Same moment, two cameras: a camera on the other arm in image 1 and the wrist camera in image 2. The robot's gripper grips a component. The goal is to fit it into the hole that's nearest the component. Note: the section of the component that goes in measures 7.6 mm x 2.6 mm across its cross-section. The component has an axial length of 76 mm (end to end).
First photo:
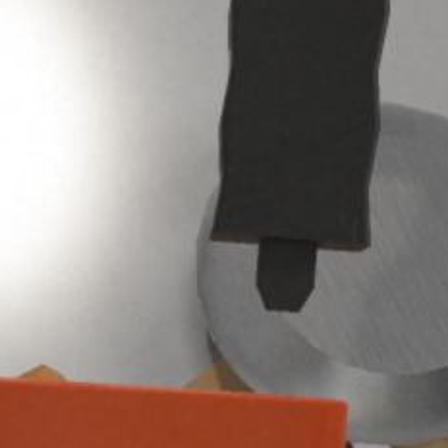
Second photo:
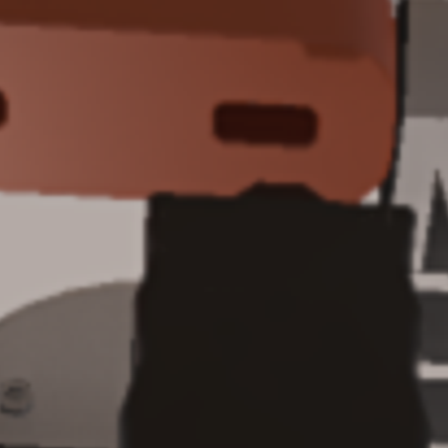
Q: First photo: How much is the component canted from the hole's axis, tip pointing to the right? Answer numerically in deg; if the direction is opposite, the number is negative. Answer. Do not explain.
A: -1
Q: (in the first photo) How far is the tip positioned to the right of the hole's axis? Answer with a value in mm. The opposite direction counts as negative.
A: 1.6
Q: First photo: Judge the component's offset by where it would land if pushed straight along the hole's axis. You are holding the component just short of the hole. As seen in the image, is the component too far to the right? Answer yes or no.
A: Yes
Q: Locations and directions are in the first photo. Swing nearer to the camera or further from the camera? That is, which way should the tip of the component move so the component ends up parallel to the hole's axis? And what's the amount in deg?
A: 2° further
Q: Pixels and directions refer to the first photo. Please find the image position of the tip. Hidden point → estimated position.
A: (282, 311)
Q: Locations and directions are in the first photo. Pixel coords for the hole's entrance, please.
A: (264, 395)
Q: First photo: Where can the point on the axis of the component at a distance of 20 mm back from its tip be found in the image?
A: (295, 159)
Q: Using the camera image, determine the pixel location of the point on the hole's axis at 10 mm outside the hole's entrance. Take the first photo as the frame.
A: (269, 319)
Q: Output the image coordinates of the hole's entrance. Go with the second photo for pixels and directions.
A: (264, 125)
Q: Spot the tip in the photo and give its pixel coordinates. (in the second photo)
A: (280, 190)
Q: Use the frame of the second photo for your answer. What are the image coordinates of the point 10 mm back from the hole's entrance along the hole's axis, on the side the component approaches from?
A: (260, 183)
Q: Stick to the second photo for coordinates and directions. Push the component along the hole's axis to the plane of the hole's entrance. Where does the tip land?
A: (285, 124)
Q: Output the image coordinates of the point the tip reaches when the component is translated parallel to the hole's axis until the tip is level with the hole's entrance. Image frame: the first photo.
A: (276, 396)
